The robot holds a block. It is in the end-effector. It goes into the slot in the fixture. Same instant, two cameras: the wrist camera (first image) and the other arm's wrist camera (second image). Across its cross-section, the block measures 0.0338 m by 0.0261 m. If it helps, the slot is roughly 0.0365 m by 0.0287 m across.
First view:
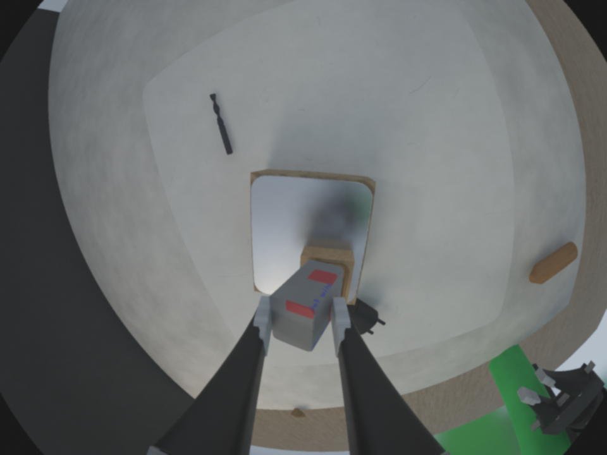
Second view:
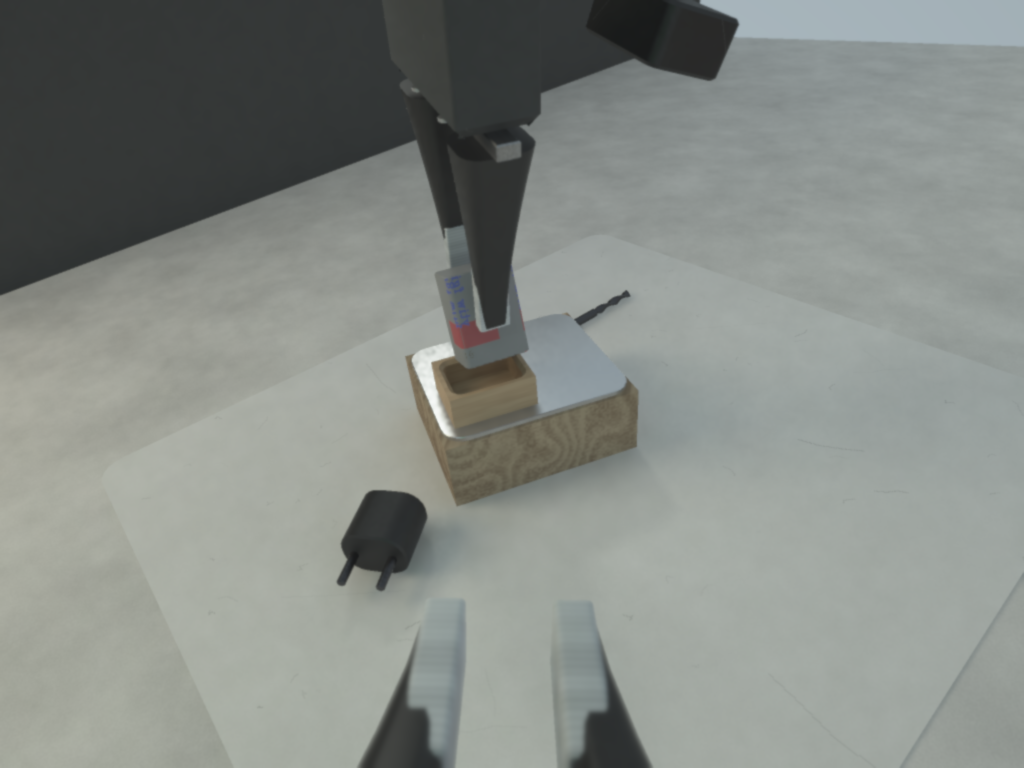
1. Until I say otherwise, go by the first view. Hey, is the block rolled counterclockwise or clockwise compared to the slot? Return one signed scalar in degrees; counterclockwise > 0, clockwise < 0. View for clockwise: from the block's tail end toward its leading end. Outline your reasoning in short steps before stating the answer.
Across its leading end, its midline runs from (307, 279) to (340, 288)
Matched to the slot, that would run from (307, 279) to (340, 289)
So it's rolled about 2° counterclockwise
Final answer: 2
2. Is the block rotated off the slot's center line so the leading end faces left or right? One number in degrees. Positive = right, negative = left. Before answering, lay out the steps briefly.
Leading end at (323, 284)
30 mm back along its center line: (304, 309)
If it were straight, that would be at (319, 312)
The difference has a component of 15.9 px left
At about 1.74 px/mm, that's 15.9 / 1.74 = 9.1 mm
Its tail end leans asin(9.1 / 30) = 18° that way, so its leading end points right
Final answer: 18
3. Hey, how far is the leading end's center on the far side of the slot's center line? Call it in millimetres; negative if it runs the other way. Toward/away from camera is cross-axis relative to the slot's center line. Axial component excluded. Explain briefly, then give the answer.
The first view: leading end at (323, 284), slot at (324, 286)
The second view: leading end at (491, 354), slot at (481, 368)
Let g be the gap along the axis, d the offset away from the first view's camera, and s the offset to the right in the first view
s ≈ -0.6 mm
In the first view it looks -1.5 mm out along the axis: 0.56 g + 0.83 d = -1.5
In the second view it looks 6.5 mm out along the axis: 0.82 g - 0.13 d - 0.56 s = 6.5
Solving: g = 6.5 mm, d = -6.2 mm
Final answer: -6.2
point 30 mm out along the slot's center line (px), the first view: (320, 313)
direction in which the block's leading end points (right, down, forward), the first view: [0.45, -0.28, 0.85]
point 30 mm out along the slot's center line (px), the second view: (474, 318)
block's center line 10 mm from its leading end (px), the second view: (487, 336)
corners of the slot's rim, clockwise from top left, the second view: (440, 364), (505, 346), (524, 373), (455, 393)
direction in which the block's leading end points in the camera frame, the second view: [0.20, 0.92, 0.33]
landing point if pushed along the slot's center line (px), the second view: (493, 365)
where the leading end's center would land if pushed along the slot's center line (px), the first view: (324, 279)
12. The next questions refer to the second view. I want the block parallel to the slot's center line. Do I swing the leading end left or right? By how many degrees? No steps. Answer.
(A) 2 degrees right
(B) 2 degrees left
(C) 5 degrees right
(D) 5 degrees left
D
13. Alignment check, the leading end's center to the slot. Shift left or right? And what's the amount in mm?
left, 6.0 mm
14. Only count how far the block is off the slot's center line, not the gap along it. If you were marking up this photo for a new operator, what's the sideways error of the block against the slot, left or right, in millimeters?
Right, 6.0 mm
